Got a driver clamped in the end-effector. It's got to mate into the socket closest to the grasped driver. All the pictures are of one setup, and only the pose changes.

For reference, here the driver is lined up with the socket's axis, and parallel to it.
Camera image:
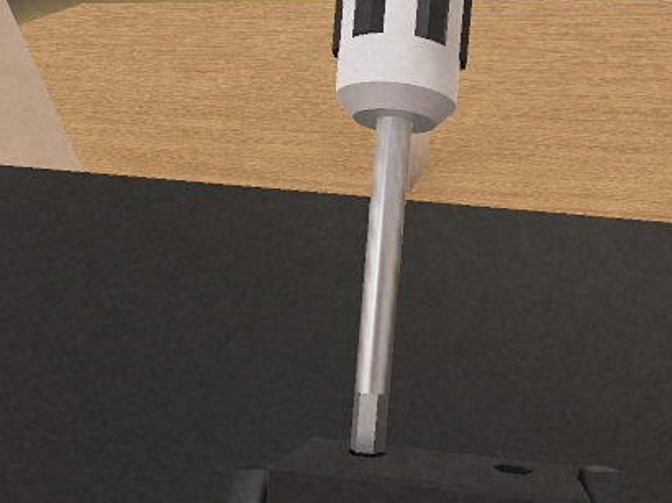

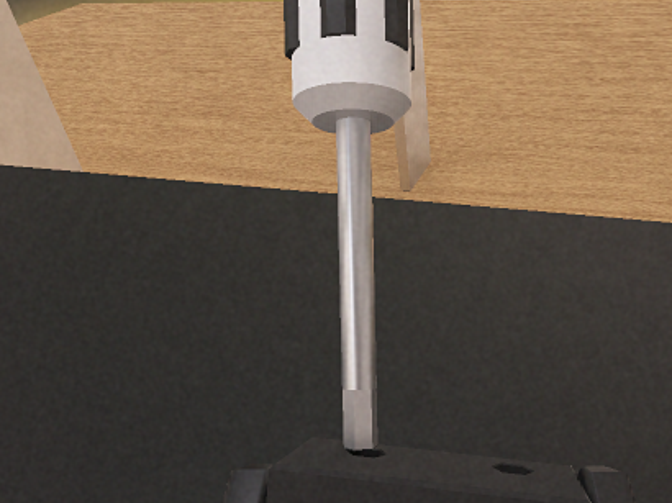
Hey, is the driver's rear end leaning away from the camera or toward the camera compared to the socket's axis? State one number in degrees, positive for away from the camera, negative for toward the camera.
2
